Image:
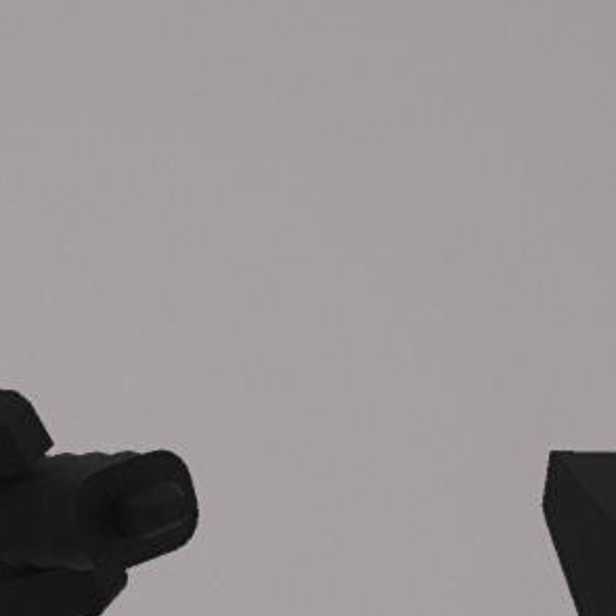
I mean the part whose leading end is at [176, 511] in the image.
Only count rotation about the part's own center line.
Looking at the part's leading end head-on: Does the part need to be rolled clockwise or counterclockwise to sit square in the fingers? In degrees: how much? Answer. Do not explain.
17 degrees counterclockwise

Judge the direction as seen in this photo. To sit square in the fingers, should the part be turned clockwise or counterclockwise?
counterclockwise

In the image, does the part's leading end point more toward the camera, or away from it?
toward

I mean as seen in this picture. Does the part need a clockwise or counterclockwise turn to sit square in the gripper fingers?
counterclockwise

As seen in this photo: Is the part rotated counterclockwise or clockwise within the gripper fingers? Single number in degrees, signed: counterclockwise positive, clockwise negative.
-17
